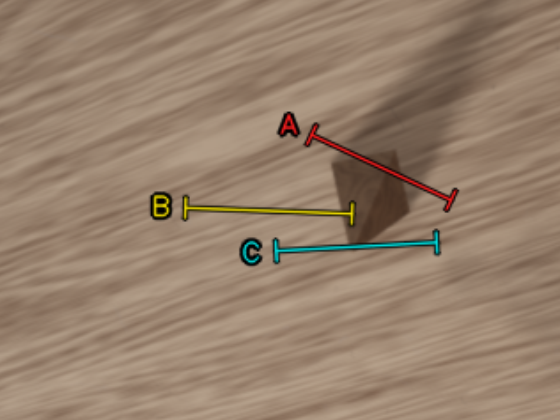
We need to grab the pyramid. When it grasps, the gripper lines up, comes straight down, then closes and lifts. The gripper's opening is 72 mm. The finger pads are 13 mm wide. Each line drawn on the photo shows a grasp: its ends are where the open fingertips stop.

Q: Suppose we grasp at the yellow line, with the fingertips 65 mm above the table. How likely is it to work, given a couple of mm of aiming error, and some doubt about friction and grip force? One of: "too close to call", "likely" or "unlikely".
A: unlikely
